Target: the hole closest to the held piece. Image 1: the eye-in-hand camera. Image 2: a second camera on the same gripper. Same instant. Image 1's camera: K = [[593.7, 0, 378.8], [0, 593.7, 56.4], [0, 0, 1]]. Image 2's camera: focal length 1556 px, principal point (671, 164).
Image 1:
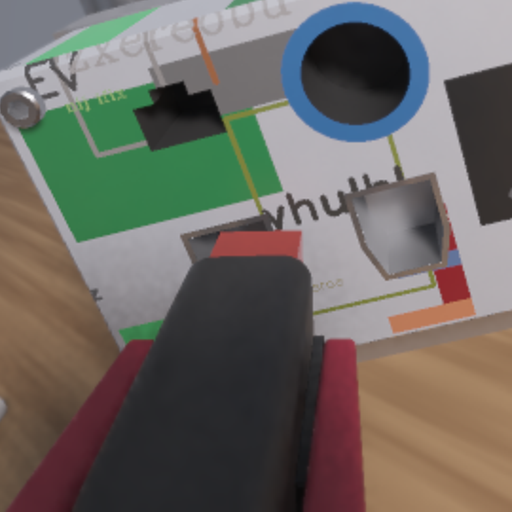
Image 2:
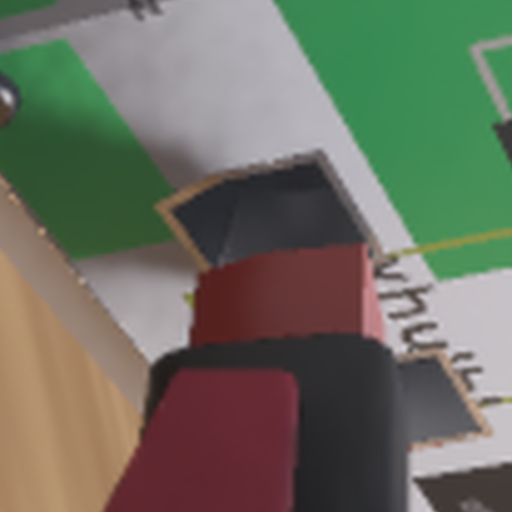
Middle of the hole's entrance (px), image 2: (269, 226)
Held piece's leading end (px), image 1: (263, 274)
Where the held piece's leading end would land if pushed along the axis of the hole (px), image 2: (301, 260)
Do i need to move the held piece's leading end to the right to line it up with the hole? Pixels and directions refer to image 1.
No
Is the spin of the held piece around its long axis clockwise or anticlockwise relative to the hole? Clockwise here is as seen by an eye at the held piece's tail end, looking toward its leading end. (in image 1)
Clockwise
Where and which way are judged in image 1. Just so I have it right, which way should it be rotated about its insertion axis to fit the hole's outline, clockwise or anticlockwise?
Anticlockwise
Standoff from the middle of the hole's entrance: 0.42 cm
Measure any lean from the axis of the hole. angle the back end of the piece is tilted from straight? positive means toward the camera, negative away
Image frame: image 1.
+7°
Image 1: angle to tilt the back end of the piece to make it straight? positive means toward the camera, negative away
-7°
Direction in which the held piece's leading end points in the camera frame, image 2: [-0.11, -0.71, 0.70]
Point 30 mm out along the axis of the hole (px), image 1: (184, 441)
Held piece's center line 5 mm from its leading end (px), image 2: (289, 338)
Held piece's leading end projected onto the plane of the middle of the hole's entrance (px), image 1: (268, 257)
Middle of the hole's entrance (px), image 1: (241, 268)
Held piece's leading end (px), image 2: (292, 294)
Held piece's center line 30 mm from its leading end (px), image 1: (221, 436)
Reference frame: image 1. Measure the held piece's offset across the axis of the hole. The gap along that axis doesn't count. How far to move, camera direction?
3.3 mm away from the camera.
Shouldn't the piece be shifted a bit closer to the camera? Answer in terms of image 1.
No
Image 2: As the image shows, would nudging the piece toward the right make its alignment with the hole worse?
Yes
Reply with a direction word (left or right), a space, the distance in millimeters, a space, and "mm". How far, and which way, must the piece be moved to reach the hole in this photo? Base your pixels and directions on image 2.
left 3.4 mm
